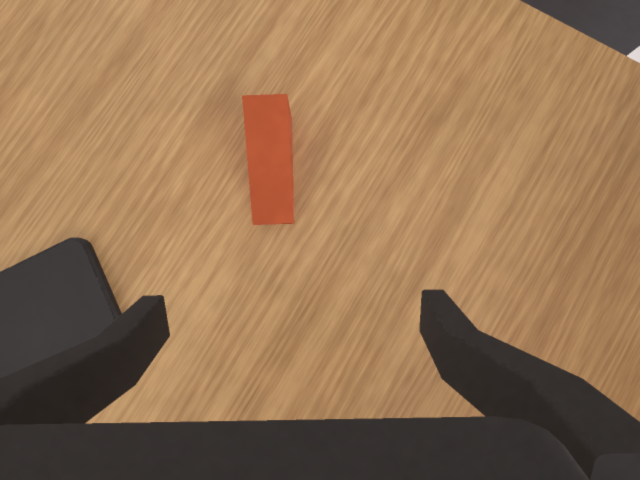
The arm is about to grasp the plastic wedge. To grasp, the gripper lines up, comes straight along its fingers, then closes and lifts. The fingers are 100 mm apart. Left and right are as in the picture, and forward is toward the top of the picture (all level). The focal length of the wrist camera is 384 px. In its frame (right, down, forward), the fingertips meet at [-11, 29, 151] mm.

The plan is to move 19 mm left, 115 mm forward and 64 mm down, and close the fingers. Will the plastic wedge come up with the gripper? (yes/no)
yes

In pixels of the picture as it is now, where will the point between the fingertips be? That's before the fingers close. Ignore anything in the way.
[271, 112]

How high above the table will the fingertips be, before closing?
22 mm
